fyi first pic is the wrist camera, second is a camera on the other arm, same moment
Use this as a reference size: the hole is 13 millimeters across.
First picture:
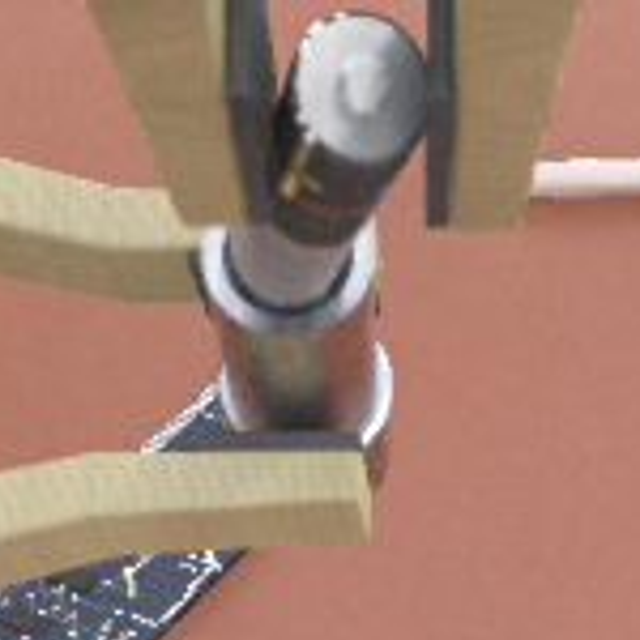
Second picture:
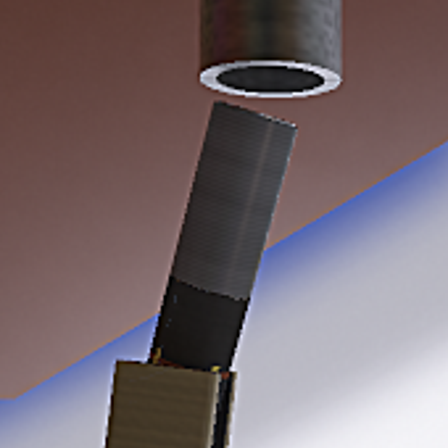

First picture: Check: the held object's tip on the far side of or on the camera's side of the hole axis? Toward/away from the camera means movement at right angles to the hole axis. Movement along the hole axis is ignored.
Camera's side

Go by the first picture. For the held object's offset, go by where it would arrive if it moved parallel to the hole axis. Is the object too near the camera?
Yes

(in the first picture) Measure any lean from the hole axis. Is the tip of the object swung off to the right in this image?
No.

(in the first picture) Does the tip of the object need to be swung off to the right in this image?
Yes.

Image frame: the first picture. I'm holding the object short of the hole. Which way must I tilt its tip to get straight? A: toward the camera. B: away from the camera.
A

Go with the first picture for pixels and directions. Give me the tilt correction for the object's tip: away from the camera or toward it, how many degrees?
Toward the camera, 18.5°

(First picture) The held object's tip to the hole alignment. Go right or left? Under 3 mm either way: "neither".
neither
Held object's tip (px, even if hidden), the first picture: (284, 249)
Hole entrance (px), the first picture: (287, 255)
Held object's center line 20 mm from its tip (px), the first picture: (314, 187)
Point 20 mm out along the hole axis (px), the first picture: (272, 123)
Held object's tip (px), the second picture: (256, 112)
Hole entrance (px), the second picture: (270, 80)
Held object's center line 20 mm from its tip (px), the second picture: (213, 273)
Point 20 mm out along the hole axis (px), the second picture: (271, 250)
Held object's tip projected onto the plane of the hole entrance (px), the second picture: (256, 80)
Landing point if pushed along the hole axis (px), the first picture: (287, 270)

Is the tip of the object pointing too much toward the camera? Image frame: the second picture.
Yes
